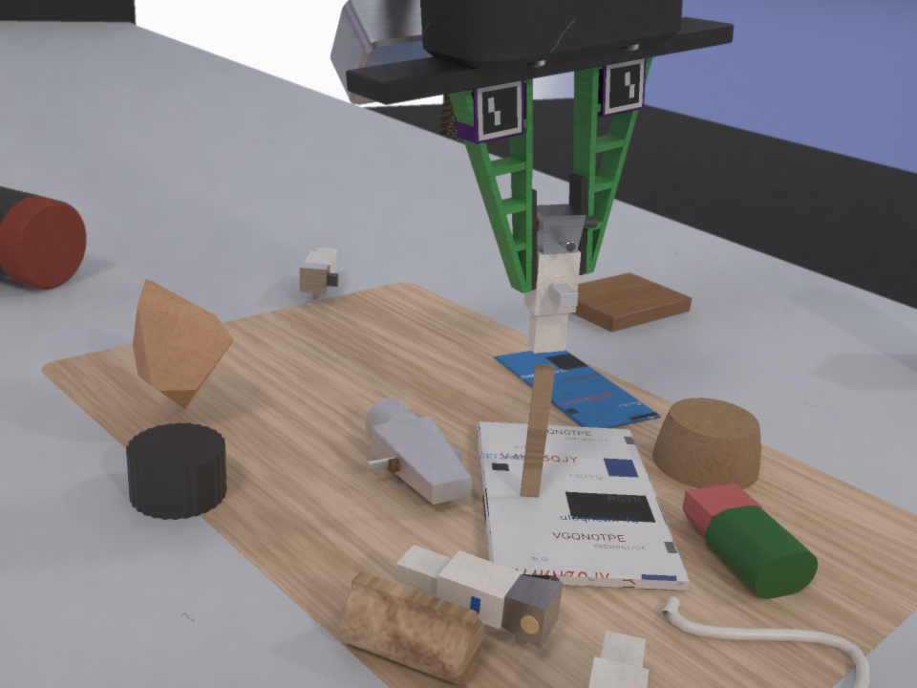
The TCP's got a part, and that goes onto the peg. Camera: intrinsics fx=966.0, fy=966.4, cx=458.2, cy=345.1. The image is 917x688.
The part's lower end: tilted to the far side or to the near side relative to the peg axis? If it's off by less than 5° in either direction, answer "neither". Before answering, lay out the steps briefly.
If it were straight, the part would be seen about 67° from end-on
It's seen about 67° from end-on
Its top leans 67 - 67 = 0°
Answer: neither
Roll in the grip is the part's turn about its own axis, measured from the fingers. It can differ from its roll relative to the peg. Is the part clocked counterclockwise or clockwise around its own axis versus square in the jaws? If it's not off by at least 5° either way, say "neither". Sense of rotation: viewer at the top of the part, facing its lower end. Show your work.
Across its lower end, its midline runs from (530, 350) to (561, 347)
Square in the fingers, that would run from (532, 352) to (559, 345)
So it's rolled about 16° clockwise
Answer: clockwise
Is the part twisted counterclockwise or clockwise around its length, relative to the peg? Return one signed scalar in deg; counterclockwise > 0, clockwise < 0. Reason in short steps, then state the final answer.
Across its lower end, its midline runs from (530, 350) to (561, 347)
Matched to the peg, that would run from (529, 348) to (562, 349)
So it's rolled about 15° counterclockwise
Answer: 15
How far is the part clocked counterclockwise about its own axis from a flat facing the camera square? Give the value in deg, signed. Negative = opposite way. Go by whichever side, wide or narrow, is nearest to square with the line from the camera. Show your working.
Across its lower end, its midline runs from (530, 350) to (561, 347)
Square to the camera, that would run from (529, 347) to (563, 350)
So it's rolled about 23° counterclockwise
Answer: 23
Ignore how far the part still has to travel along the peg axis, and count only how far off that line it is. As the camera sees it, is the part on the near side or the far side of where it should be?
the near side
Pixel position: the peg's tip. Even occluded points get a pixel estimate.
(545, 364)
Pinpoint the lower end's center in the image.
(546, 348)
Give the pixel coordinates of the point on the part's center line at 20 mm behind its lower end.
(550, 293)
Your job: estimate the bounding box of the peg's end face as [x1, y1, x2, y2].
[536, 363, 554, 365]
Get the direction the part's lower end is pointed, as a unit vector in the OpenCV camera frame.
[-0.03, 0.92, 0.39]
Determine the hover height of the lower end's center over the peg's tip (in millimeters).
6.7
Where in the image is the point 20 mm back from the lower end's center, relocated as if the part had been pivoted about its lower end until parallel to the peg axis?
(553, 293)
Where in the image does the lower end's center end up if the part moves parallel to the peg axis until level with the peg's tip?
(544, 366)
